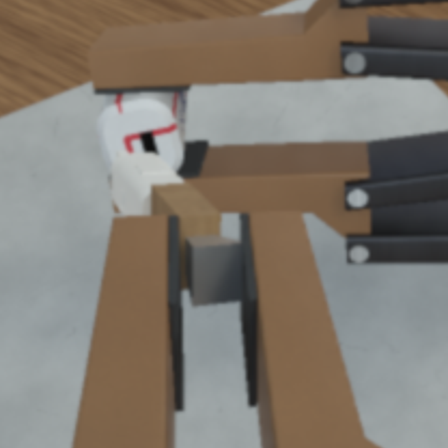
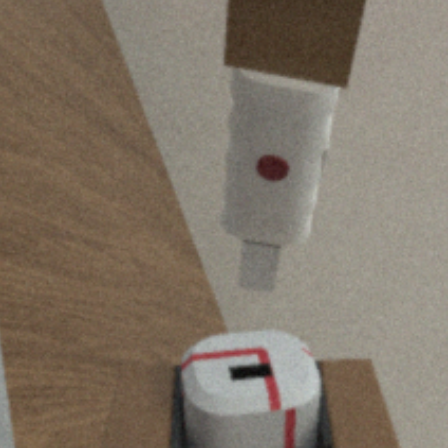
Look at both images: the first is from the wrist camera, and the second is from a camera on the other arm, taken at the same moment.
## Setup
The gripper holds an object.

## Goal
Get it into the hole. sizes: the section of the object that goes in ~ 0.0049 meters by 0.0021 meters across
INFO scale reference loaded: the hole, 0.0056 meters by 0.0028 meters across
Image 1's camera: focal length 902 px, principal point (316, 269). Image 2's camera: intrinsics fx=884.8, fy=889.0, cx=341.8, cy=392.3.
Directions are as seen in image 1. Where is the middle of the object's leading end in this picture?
(120, 160)
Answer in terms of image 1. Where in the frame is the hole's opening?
(148, 144)
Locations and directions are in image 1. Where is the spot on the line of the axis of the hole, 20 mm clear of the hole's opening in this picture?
(143, 179)
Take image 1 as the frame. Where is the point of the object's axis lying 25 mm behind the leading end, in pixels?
(149, 194)
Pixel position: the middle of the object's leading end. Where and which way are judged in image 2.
(256, 286)
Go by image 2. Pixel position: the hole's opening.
(250, 371)
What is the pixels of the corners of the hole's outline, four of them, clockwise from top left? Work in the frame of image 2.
(229, 367), (268, 363), (272, 375), (232, 379)
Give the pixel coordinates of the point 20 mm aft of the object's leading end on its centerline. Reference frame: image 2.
(270, 184)
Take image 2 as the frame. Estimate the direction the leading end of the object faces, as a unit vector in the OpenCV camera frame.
[-0.17, 0.51, 0.85]
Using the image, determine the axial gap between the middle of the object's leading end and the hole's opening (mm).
11 mm
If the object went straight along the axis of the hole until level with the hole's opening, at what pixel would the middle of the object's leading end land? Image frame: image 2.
(256, 348)
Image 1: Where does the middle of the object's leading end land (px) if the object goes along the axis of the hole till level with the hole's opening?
(124, 142)
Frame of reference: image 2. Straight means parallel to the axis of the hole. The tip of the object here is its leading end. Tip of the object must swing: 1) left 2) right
2
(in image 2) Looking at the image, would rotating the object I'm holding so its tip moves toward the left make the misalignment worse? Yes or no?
Yes
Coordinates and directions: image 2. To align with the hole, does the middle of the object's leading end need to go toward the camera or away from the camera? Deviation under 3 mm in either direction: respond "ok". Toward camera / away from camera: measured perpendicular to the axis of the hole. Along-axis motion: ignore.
Toward
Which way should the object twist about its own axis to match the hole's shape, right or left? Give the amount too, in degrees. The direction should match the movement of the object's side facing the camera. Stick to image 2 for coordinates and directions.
Right, 16°
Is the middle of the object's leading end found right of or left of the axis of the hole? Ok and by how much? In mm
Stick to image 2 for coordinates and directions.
Right, 1 mm
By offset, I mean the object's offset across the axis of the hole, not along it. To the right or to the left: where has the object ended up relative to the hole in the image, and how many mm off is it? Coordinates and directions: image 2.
To the right, 1 mm
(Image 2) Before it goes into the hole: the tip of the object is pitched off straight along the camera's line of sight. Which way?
Away from the lens
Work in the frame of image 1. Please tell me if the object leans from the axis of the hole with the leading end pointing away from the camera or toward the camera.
Away
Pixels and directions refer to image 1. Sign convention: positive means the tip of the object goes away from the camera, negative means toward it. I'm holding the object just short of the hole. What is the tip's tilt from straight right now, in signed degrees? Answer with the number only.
10
